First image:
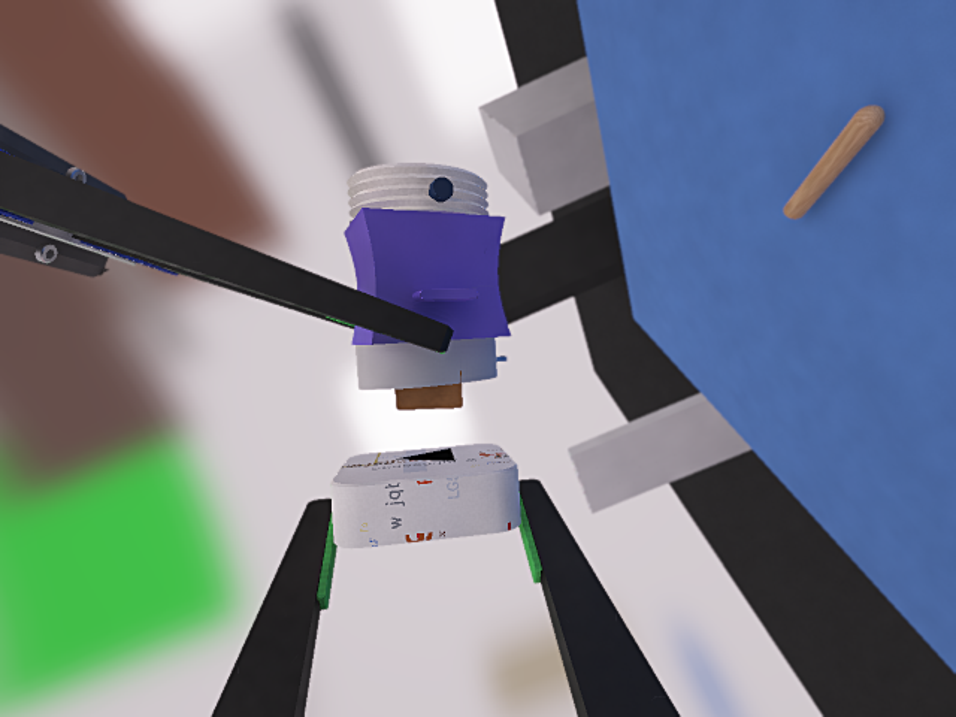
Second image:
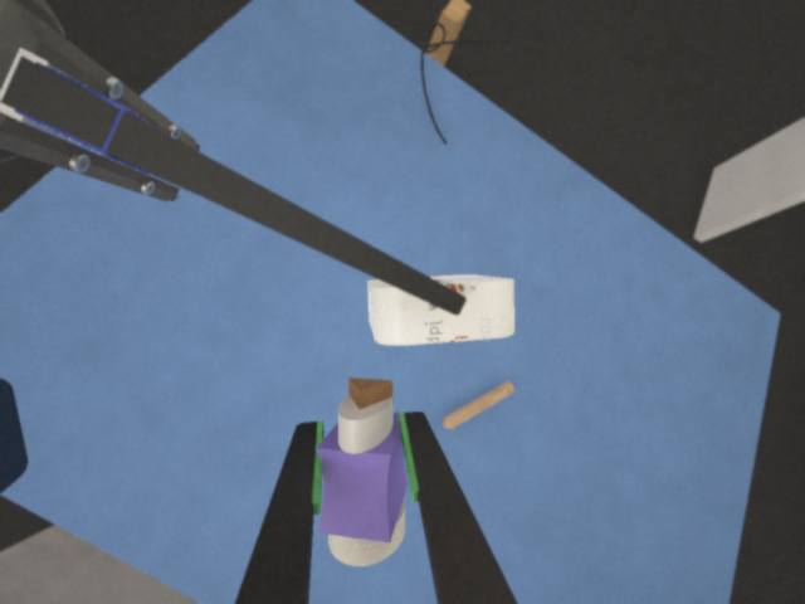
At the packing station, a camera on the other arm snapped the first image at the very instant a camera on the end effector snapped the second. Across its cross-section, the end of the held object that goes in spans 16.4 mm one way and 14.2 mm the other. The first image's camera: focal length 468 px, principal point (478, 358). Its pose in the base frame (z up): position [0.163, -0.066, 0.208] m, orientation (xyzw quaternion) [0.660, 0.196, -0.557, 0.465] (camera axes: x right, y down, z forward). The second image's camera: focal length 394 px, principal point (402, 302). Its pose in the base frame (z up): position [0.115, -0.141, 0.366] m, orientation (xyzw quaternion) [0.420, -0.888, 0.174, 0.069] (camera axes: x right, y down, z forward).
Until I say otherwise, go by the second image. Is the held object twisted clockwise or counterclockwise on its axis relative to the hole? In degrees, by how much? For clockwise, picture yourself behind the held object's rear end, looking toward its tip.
counterclockwise, 18°
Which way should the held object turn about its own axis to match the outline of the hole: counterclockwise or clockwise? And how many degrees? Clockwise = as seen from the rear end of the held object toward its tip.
clockwise, 18°
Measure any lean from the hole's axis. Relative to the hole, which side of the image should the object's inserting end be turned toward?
Left
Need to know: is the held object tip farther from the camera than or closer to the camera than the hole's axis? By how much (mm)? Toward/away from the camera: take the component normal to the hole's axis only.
closer, 4 mm
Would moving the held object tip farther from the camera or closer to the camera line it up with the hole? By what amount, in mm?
farther, 4 mm
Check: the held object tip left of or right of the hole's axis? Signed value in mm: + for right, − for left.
-29
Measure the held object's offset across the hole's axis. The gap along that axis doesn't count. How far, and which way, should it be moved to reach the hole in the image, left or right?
29 mm right
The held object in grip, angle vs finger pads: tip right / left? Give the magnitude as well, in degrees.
right, 3°
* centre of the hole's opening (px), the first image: (433, 455)
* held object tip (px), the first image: (432, 406)
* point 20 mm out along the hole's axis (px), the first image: (429, 391)
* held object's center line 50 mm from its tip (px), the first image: (420, 203)
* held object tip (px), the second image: (367, 382)
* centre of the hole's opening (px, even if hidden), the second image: (448, 324)
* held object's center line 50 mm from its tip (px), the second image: (367, 519)
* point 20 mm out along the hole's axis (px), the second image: (450, 380)
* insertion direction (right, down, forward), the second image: [-0.05, -0.99, -0.11]
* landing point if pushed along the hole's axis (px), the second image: (363, 330)
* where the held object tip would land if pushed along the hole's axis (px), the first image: (437, 479)
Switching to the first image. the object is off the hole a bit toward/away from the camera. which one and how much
toward, 29 mm
